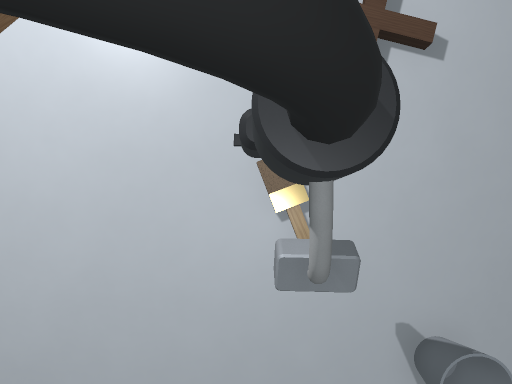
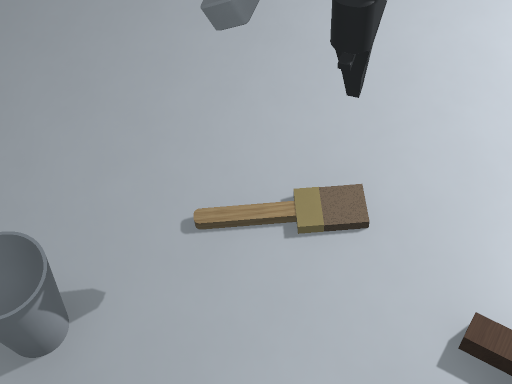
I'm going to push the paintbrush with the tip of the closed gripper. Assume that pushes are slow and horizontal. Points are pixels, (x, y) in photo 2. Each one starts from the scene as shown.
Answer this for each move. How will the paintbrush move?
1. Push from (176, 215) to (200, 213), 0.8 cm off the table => It slides along with almost no turn.
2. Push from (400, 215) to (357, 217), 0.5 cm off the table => It slides along with almost no turn.
